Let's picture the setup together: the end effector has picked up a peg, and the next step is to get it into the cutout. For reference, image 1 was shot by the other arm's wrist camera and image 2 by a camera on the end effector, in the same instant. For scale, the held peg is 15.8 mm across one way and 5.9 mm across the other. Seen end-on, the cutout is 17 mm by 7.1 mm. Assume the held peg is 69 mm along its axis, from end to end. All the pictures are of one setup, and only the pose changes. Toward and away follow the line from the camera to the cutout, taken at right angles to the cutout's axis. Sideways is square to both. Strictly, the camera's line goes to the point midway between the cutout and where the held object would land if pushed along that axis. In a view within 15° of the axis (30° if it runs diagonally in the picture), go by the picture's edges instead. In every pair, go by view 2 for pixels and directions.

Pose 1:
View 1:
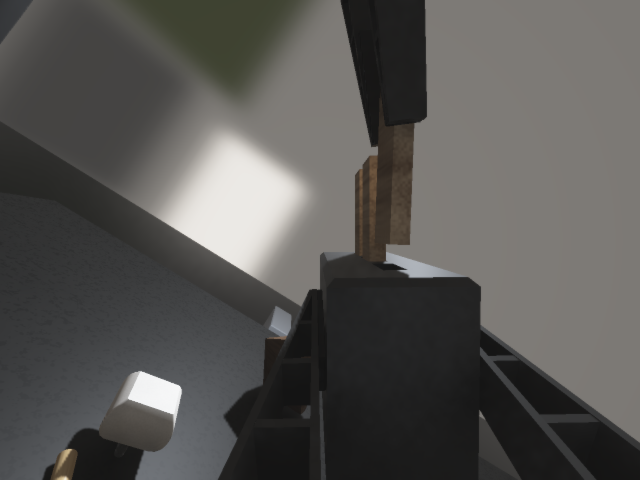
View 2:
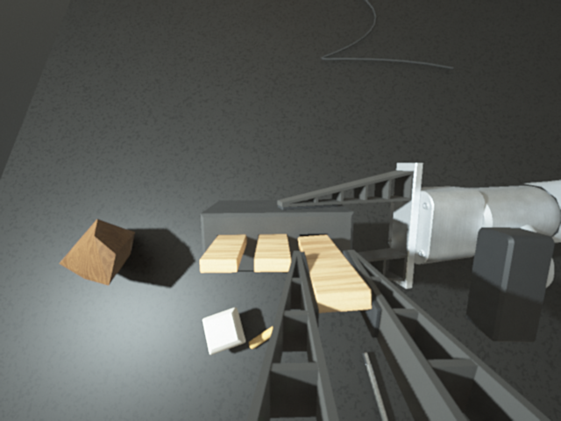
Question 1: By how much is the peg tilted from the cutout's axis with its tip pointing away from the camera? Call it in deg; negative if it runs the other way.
+2

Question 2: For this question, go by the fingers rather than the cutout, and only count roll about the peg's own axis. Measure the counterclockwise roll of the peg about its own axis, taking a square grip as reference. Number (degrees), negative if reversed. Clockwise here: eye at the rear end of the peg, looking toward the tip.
+4

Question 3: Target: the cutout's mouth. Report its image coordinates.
(313, 239)

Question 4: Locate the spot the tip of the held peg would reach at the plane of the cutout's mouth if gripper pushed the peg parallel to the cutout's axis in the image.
(311, 237)

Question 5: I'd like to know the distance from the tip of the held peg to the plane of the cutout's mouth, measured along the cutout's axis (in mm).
6.9 mm

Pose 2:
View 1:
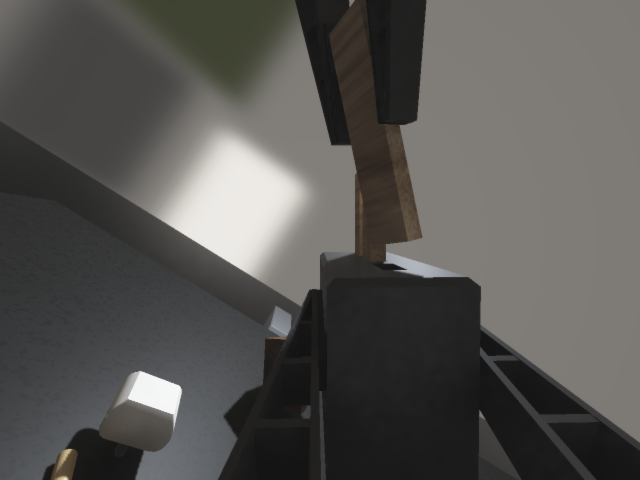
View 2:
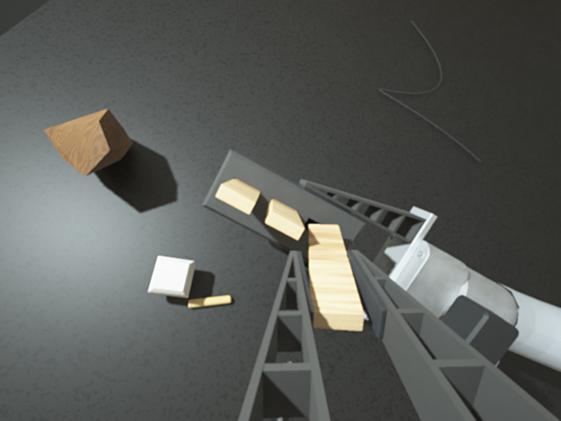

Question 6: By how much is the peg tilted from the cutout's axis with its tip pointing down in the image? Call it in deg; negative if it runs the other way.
-9

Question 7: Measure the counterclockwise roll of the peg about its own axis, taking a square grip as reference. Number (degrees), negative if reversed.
+1

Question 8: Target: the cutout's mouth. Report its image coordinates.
(318, 229)

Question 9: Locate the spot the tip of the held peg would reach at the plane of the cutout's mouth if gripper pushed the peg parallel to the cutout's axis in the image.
(320, 226)

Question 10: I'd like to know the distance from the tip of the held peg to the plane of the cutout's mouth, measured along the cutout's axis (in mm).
7.5 mm

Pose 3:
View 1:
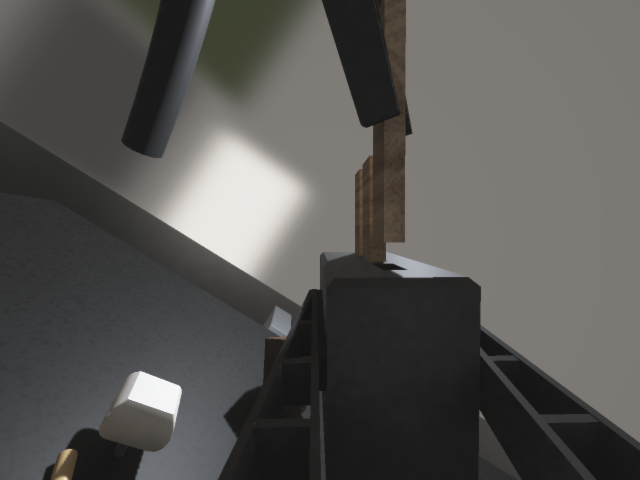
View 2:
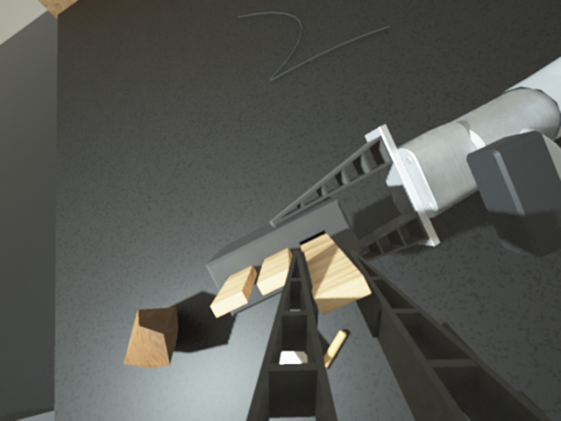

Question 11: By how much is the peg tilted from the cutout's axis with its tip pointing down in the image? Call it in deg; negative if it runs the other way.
0

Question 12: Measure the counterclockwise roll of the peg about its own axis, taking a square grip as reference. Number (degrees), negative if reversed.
+26

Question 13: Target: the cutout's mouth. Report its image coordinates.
(314, 241)

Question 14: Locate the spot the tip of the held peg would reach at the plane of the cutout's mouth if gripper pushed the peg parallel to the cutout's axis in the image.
(314, 241)

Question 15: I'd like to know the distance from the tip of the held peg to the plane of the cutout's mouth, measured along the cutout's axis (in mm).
7.7 mm
